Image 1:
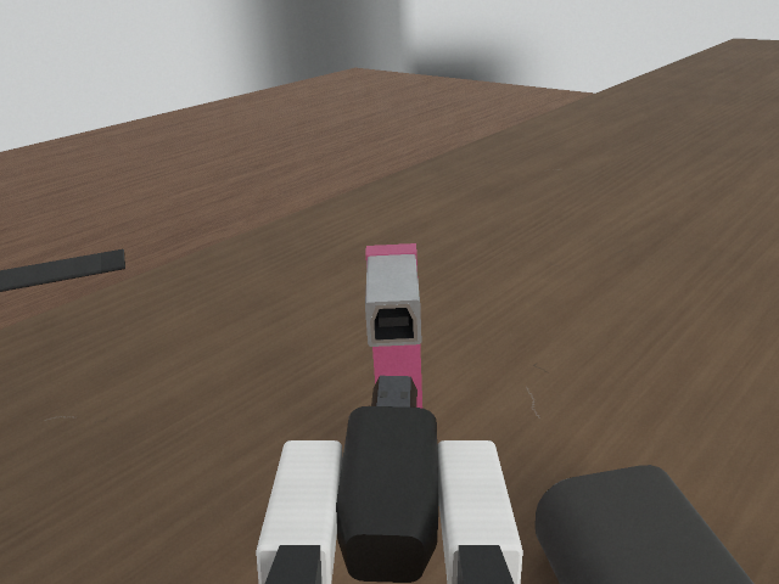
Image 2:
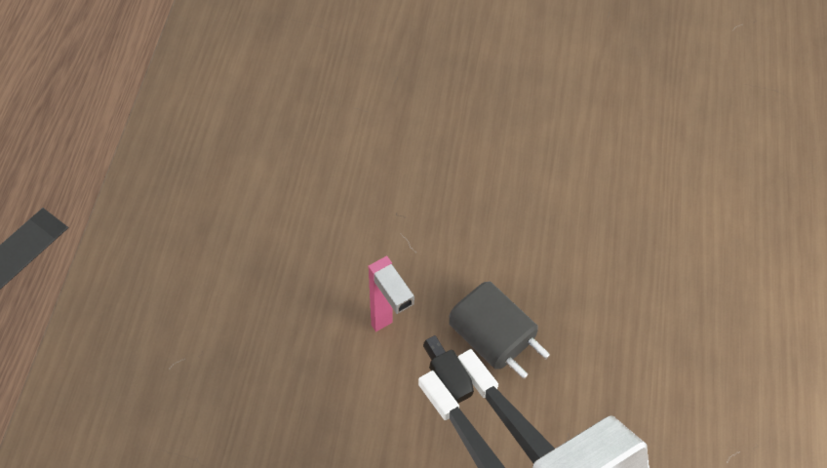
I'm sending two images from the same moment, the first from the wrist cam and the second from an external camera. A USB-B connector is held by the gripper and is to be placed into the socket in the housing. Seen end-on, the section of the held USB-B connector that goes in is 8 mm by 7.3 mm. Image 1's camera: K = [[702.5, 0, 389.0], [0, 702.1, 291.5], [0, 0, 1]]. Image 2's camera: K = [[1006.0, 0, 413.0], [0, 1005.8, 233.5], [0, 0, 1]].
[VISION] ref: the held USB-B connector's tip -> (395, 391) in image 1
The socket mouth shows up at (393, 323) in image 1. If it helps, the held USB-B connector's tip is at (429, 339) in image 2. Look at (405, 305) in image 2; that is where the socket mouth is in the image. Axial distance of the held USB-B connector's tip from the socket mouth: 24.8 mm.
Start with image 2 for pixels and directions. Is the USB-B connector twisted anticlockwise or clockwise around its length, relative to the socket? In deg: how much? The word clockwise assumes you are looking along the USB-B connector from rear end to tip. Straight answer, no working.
clockwise, 3.0°

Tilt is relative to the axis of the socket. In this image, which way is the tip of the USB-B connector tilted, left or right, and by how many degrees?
Right, 3.5 degrees

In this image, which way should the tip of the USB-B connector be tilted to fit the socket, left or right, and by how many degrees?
Left, 3.5 degrees
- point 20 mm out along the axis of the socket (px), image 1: (394, 376)
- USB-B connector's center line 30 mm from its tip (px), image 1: (387, 518)
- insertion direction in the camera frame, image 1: [-0.01, -0.46, 0.89]
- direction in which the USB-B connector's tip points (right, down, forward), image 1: [0.04, -0.49, 0.87]
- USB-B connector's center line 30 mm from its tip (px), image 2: (457, 386)
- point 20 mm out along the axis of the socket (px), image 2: (424, 333)
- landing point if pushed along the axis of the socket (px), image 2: (405, 305)
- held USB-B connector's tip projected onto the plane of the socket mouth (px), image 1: (393, 323)
